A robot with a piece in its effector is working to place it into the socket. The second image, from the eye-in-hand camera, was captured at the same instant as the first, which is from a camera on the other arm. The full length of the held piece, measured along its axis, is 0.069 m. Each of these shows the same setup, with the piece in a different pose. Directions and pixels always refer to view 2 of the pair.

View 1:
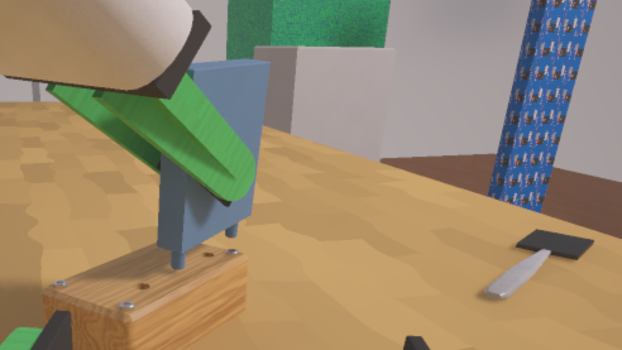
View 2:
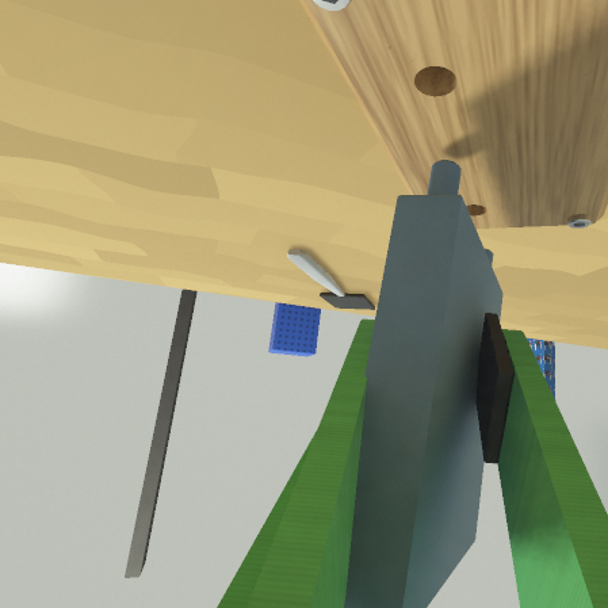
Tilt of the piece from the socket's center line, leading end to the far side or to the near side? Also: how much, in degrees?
far side, 1°
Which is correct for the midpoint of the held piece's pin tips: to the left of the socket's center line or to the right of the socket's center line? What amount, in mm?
right, 2.3 mm
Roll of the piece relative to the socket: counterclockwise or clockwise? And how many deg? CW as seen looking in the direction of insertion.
counterclockwise, 3°
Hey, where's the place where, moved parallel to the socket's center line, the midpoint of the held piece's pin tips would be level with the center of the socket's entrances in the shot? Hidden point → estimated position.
[469, 206]
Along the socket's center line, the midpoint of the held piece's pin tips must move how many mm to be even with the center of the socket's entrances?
2.4 mm

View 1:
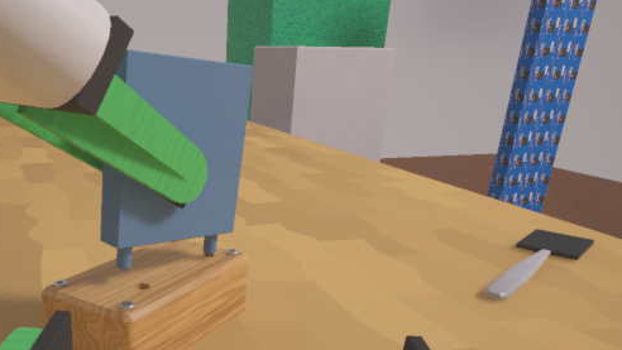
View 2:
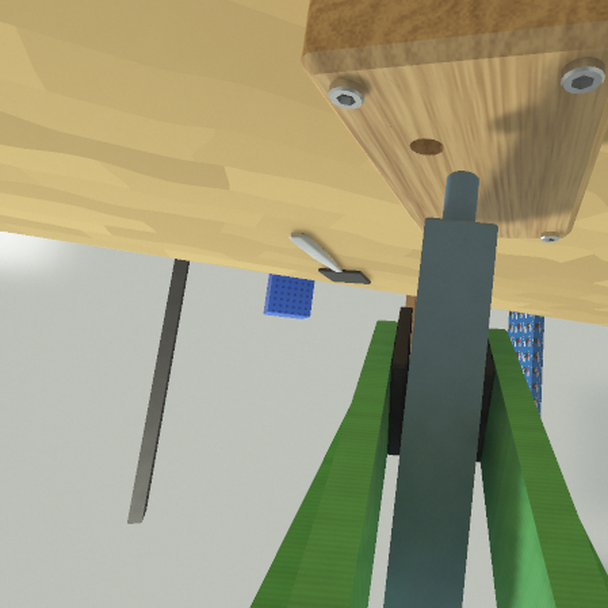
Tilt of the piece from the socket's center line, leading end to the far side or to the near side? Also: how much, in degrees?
near side, 5°
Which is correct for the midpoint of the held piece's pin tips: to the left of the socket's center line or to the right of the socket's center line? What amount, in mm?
right, 1.6 mm
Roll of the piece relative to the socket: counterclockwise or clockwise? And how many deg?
clockwise, 13°
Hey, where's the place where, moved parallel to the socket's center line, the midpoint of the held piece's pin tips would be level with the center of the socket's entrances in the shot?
[454, 190]
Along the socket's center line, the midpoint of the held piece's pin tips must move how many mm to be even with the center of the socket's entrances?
4.0 mm
